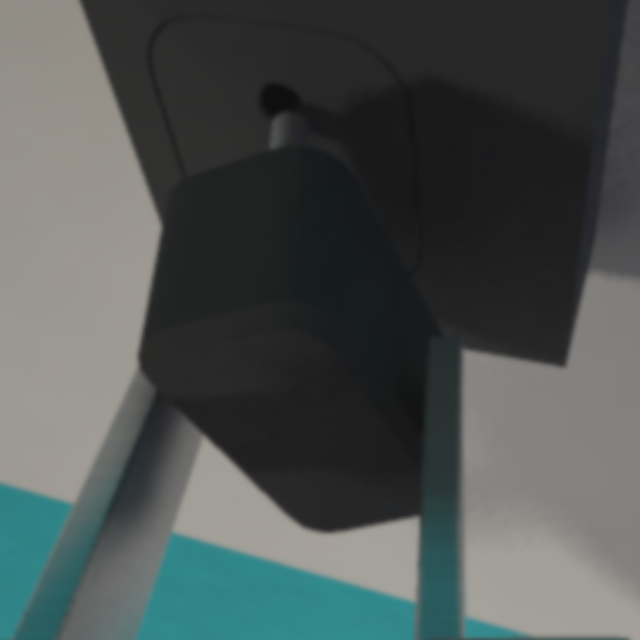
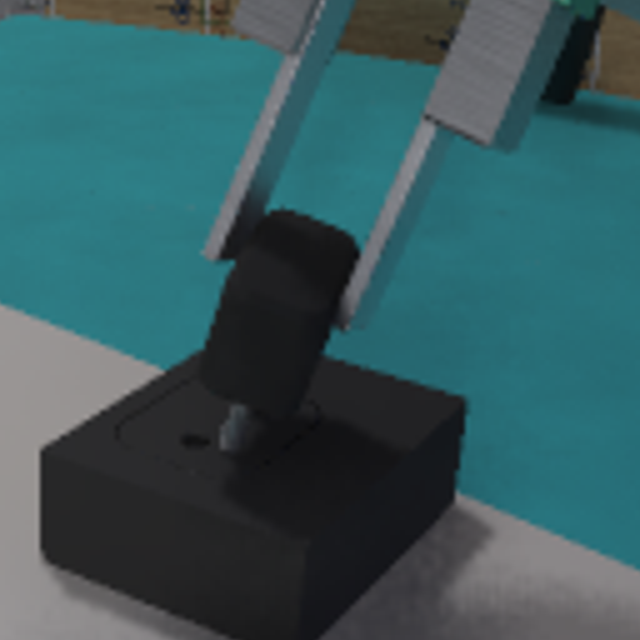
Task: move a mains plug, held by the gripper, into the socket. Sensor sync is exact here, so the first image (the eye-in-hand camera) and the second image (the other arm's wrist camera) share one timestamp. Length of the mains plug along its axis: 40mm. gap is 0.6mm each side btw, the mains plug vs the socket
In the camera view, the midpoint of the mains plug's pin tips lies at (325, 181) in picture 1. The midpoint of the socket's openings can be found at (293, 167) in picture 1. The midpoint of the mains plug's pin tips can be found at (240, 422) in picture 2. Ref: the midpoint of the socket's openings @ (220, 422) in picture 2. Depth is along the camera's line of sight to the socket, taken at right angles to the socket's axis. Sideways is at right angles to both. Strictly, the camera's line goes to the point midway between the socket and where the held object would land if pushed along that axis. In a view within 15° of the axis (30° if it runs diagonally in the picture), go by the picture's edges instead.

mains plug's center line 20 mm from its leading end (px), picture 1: (318, 299)
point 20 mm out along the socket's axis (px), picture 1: (236, 279)
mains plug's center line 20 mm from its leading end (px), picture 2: (268, 343)
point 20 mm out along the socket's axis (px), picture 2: (223, 334)
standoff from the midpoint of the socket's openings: 2 mm
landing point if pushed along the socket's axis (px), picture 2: (240, 429)
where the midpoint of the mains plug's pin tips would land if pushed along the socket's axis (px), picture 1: (329, 173)

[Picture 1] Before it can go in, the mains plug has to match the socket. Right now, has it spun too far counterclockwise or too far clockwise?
counterclockwise

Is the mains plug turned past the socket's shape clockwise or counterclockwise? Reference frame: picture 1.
counterclockwise

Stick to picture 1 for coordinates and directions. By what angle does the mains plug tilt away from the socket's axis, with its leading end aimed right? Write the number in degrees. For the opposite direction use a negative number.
-14

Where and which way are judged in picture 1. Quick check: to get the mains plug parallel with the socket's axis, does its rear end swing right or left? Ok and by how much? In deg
14° left

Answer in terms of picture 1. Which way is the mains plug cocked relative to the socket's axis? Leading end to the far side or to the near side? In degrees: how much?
7° to the far side

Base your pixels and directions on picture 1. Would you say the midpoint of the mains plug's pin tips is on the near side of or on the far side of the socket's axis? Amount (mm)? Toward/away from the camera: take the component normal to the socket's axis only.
2 mm to the near side

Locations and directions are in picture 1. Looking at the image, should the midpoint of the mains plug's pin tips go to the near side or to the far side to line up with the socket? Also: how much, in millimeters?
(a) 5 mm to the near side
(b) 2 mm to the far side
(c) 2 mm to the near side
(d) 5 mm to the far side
b

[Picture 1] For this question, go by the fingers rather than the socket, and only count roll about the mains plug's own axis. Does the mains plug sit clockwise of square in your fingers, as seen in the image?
No

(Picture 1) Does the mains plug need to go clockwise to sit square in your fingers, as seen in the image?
Yes
